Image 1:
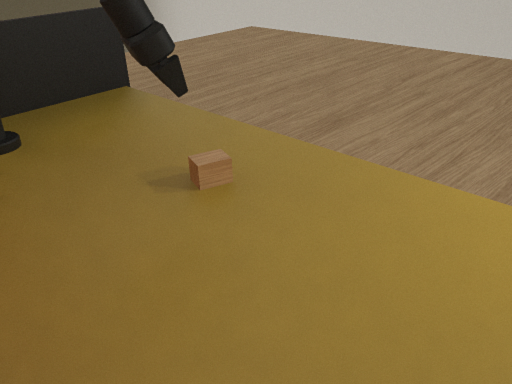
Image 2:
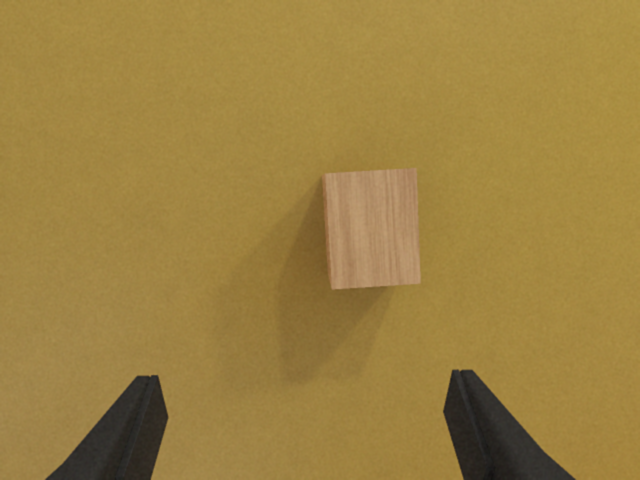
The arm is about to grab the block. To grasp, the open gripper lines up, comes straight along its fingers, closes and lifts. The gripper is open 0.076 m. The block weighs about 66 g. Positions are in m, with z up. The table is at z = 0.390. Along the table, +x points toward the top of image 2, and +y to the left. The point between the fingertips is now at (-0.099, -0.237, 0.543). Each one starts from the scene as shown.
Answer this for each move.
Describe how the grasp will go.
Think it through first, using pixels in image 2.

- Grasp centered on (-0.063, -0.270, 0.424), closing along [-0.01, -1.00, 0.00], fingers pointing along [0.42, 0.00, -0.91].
Open fingertips: (297, 222) and (444, 224)
Their height above the table: 0.034 m
Way in: clear.
The fingers overlap it by 0.013 m from their tips.
Width at the pads: 0.045 m
Once gripped, the pads press on it head-on.
Weight: about 66 g
Center of mass: (368, 225)
The pads can hold that.
Answer: It's held firmly, and lifts cleanly.

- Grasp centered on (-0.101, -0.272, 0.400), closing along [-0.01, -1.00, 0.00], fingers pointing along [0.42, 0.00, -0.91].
Open fingertips: (300, 285) and (433, 285)
Their height above the table: 0.010 m
Way in: clear.
The fingers overlap it by 0.006 m from their tips.
They only catch its edge, so the first finger pushes it aside.
Answer: A finger catches its edge, and pushes it aside.

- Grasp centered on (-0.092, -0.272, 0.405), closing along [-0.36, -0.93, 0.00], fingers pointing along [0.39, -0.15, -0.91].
Open fingertips: (304, 247) and (430, 295)
Their height above the table: 0.015 m
Way in: clear.
The fingers overlap it by 0.030 m from their tips.
They meet a corner or a slope.
That's too steep for friction to hold.
Answer: It slips out as the fingers close.
